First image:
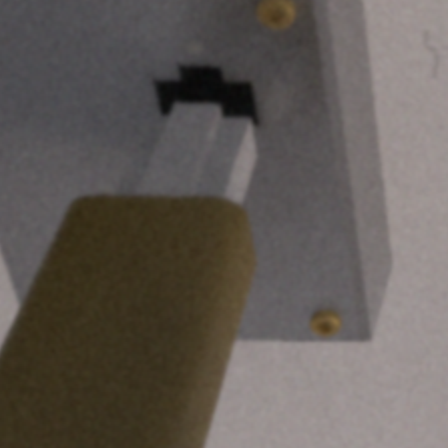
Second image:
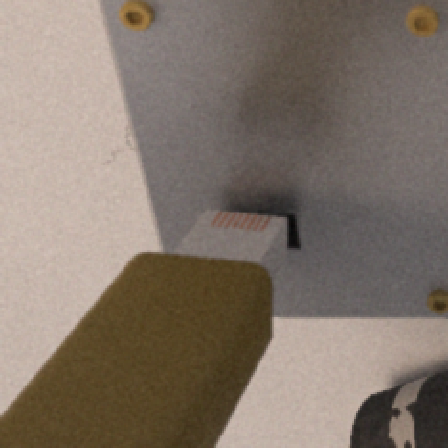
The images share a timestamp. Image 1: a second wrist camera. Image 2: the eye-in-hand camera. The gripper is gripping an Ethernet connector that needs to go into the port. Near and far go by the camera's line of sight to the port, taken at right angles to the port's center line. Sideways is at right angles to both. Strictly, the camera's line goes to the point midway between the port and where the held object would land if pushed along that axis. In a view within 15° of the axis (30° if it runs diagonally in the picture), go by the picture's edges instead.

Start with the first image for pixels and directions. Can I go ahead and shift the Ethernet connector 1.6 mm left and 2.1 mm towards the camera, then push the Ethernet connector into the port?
Not yet. Tilt the Ethernet connector's rear end 7° left and 6° towards the camera, pivoting on its leading end. Twist it 4° counterclockwise, as seen from its rear end. Then make that move, and guide it straight in.
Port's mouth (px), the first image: (207, 102)
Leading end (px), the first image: (204, 134)
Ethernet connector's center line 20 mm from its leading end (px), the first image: (152, 271)
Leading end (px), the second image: (247, 232)
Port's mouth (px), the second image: (258, 231)
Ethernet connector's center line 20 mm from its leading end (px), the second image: (186, 323)
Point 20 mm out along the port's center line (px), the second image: (212, 338)
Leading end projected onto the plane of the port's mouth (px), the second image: (253, 218)
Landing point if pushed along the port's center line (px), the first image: (213, 120)

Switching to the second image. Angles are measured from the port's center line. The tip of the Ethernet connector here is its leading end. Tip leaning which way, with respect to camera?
Away from the camera.

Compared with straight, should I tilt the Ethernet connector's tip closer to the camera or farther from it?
Closer to the camera.
